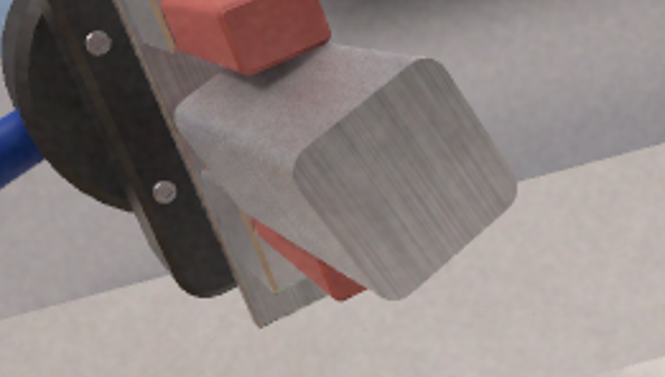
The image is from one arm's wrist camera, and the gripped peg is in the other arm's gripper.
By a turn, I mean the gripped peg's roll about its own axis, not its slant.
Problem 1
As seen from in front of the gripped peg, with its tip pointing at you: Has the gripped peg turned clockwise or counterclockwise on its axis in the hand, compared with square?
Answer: counterclockwise
